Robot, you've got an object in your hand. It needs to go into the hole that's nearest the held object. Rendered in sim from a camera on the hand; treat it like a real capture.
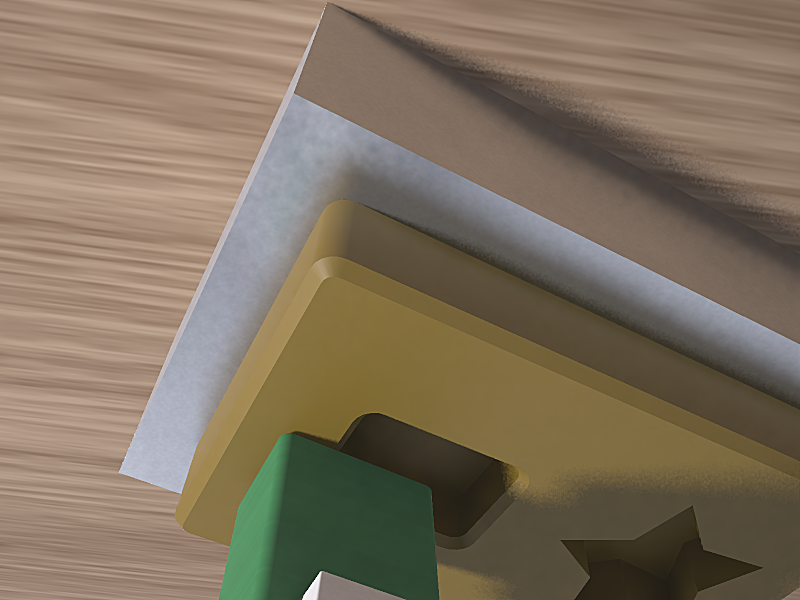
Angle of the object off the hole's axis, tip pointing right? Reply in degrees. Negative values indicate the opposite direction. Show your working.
Tip at (334, 496)
10 mm back along its center line: (331, 542)
If it were straight, that would be at (328, 547)
The difference has a component of 3.0 px right
At about 6.38 px/mm, that's 3.0 / 6.38 = 0.5 mm
Its back end leans asin(0.5 / 10) = 3° that way, so its tip points left
=> -3
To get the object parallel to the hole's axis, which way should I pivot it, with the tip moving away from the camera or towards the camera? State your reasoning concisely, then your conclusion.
Tip at (334, 496)
10 mm back along its center line: (331, 542)
If it were straight, that would be at (328, 547)
The difference has a component of 4.3 px towards the camera
At about 3.92 px/mm, that's 4.3 / 3.92 = 1.1 mm
Its back end leans asin(1.1 / 10) = 6° that way, so its tip points away from the camera
=> Towards
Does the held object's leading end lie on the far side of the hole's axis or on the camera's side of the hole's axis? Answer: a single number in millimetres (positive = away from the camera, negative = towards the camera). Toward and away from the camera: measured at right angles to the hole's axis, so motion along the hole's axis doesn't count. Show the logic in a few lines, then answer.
Tip at (334, 496), hole at (417, 486)
Gap along the axis ≈ 1.3 mm
Pushed straight in, it lands at (335, 490)
Its miss has a component of 10.0 px away from the camera
Scale that way ≈ 3.92 px/mm
Offset = 10.0 / 3.92 = 2.6 mm
=> 2.6
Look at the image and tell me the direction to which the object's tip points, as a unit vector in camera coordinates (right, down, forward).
[-0.02, -0.51, 0.86]
